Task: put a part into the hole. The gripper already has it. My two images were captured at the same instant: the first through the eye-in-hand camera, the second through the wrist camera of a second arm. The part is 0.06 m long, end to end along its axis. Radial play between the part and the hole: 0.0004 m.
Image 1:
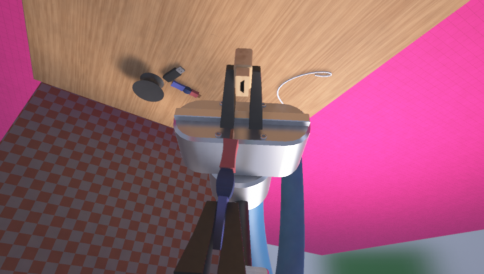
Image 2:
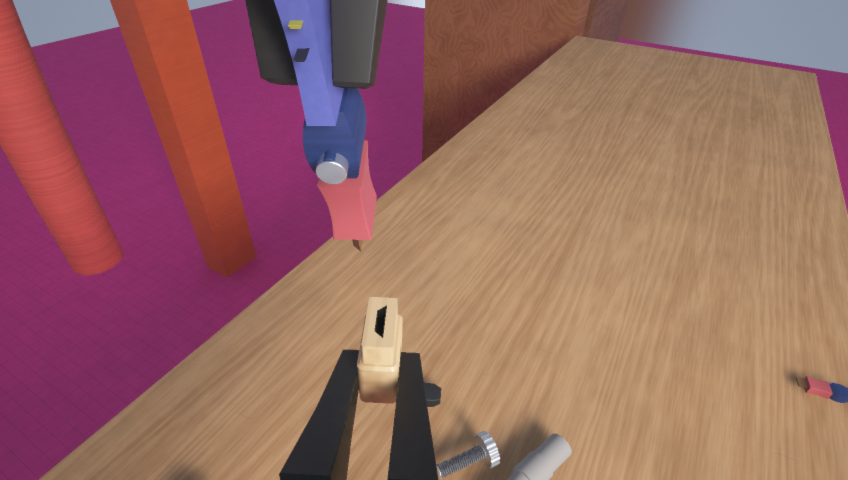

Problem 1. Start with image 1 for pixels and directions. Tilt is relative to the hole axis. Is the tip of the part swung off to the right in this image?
Yes.
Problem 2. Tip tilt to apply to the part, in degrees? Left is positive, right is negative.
+3°
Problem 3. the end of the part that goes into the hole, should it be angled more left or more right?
left
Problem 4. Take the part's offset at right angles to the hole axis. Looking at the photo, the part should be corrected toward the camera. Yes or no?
Yes
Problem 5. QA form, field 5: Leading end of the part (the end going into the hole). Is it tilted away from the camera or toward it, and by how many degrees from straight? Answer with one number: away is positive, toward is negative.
-14°
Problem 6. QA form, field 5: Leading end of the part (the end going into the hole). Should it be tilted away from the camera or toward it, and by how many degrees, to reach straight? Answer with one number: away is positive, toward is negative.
14°
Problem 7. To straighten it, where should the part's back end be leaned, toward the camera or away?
It should be leaned toward the camera.
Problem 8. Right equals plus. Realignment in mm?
4 mm
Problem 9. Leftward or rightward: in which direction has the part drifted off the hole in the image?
Leftward
